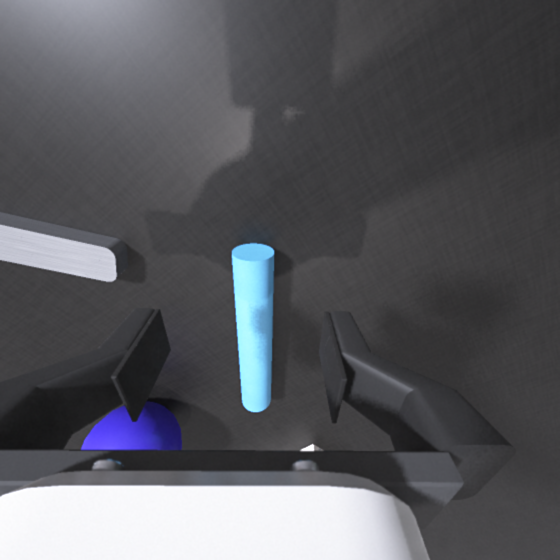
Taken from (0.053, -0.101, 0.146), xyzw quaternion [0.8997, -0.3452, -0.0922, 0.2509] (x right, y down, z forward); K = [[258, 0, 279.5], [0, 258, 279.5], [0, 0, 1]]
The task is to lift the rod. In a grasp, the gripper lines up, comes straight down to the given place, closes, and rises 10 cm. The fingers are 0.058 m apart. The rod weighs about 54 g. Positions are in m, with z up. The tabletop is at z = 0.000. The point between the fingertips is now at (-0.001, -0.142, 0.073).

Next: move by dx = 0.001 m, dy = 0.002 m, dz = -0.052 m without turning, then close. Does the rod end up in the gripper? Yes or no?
No

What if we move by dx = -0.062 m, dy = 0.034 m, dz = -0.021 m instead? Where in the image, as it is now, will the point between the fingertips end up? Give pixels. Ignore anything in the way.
(106, 327)

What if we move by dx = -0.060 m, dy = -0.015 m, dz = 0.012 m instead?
(170, 439)
